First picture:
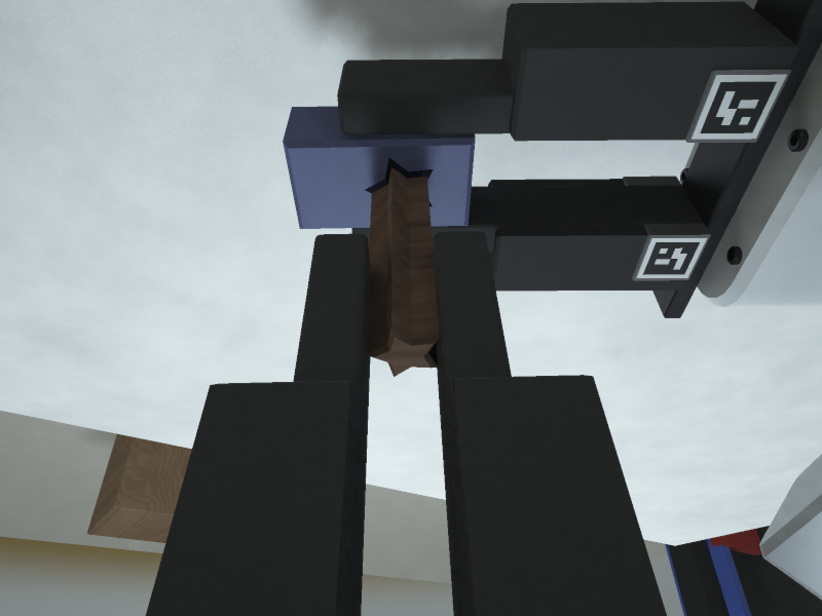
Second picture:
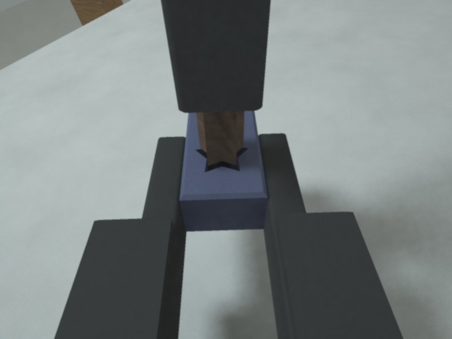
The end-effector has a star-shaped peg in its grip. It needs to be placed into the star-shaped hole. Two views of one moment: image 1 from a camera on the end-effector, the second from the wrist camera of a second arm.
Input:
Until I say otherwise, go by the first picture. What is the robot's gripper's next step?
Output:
It's lined up and straight, so slide it straight in.
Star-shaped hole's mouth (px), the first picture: x=402, y=189
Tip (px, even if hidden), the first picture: x=402, y=190
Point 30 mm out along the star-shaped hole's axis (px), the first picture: x=403, y=268
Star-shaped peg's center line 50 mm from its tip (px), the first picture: x=405, y=339
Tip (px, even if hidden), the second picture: x=221, y=153
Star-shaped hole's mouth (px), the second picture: x=221, y=155
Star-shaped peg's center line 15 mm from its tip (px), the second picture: x=220, y=117
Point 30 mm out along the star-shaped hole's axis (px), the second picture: x=218, y=73
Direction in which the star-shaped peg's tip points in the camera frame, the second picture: [0.02, 0.69, 0.73]
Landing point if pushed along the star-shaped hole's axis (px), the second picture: x=221, y=155
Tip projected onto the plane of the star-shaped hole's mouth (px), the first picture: x=402, y=189
